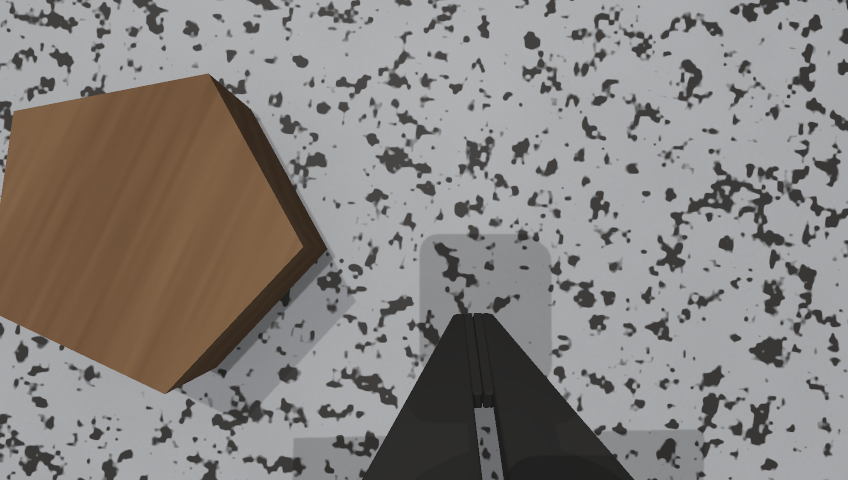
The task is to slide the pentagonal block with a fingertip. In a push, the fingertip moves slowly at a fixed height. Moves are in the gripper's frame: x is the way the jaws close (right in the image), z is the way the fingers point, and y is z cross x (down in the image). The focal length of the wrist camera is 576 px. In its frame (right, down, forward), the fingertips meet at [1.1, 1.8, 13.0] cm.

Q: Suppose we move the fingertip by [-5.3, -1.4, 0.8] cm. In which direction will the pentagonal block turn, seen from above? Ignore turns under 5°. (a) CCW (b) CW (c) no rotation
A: c

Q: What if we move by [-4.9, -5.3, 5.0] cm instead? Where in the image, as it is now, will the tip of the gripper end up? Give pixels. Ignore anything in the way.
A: [268, 36]
